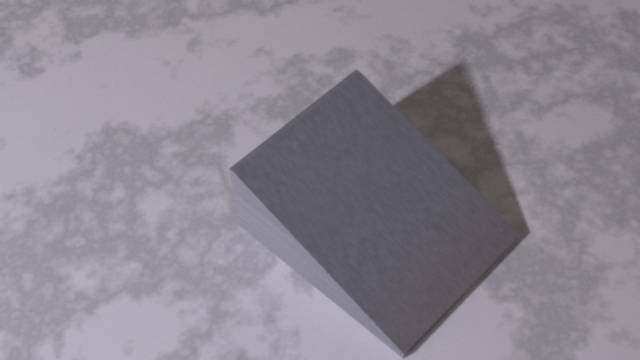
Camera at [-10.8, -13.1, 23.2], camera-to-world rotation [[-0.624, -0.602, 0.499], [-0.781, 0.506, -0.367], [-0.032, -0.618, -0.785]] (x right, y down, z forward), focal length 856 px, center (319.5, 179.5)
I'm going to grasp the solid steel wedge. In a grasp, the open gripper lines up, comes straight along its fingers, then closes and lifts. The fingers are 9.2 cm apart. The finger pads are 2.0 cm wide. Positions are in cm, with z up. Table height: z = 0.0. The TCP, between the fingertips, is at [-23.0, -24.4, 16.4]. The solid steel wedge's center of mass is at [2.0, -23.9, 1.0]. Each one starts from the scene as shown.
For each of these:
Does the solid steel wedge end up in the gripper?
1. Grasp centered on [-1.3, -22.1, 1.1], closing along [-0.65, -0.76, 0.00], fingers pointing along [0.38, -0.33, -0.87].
No.
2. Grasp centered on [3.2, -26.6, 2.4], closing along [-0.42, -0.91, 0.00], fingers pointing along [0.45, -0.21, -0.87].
No.
